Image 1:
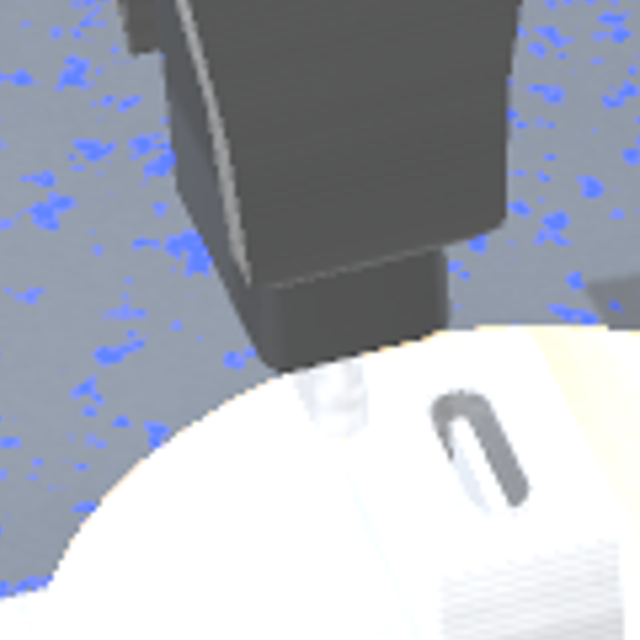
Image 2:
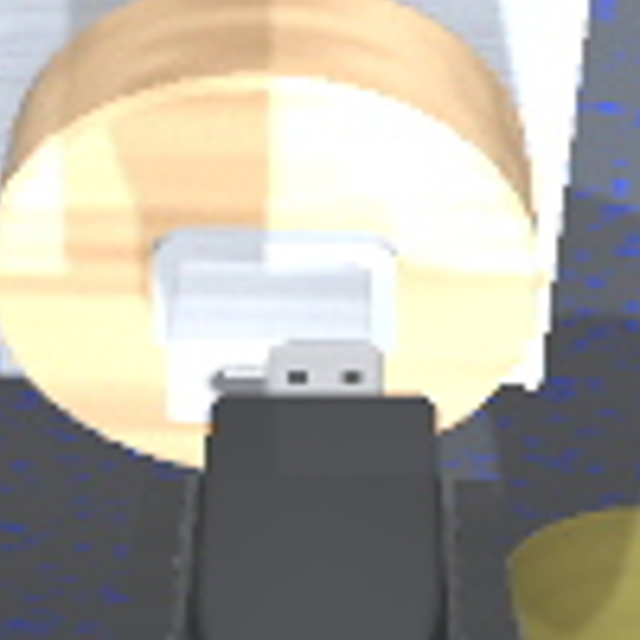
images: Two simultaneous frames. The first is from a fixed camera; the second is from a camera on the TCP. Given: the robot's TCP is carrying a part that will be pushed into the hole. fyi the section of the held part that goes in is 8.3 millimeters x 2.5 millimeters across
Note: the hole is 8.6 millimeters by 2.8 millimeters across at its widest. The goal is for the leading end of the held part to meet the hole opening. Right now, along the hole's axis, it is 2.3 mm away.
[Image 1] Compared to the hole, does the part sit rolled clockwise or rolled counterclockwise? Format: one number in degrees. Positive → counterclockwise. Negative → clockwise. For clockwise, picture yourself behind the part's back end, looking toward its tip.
2

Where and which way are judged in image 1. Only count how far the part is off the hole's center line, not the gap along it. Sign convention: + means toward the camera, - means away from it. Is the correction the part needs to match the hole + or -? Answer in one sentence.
The correction is +.

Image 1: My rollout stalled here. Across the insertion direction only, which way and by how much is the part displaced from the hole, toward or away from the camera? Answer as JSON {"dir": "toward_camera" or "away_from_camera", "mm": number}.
{"dir": "away_from_camera", "mm": 2.6}

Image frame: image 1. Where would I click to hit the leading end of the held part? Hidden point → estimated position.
x=321, y=385

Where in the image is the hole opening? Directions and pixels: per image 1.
x=478, y=450

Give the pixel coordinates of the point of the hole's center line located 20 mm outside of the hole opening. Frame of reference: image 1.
x=455, y=82

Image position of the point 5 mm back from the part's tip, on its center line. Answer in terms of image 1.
x=314, y=297

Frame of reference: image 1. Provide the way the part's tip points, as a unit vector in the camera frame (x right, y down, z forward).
[0.04, 0.82, 0.57]

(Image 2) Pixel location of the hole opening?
x=269, y=384

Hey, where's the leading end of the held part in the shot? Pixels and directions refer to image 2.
x=325, y=353

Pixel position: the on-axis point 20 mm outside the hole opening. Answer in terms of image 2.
x=255, y=624

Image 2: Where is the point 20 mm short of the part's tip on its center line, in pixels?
x=319, y=600

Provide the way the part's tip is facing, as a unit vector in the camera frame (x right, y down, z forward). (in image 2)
[0.00, -0.57, 0.83]

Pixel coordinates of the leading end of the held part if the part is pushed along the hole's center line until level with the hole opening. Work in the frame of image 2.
x=326, y=329

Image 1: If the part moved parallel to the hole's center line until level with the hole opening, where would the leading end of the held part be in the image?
x=325, y=425
